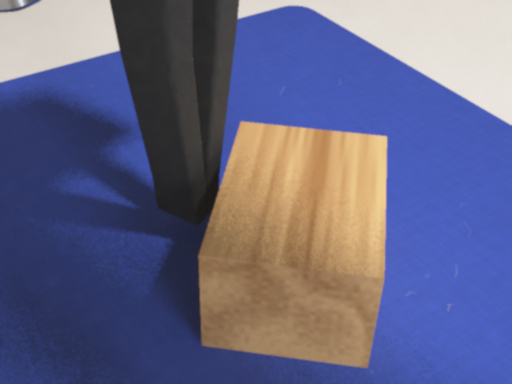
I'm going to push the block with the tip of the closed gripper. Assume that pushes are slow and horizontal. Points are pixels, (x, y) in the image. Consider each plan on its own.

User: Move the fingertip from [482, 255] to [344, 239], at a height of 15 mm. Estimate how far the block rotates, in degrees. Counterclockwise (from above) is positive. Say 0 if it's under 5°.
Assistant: 7

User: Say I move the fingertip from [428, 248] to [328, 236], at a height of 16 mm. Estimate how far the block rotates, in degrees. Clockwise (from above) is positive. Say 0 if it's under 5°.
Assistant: -8

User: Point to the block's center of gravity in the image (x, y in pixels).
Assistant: [299, 235]

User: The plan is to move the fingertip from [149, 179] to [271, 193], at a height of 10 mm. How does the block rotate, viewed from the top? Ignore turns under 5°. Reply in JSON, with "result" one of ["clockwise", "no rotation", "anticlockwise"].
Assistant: {"result": "clockwise"}

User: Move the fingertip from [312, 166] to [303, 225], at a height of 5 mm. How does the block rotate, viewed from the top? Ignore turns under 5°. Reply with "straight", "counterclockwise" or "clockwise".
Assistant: straight
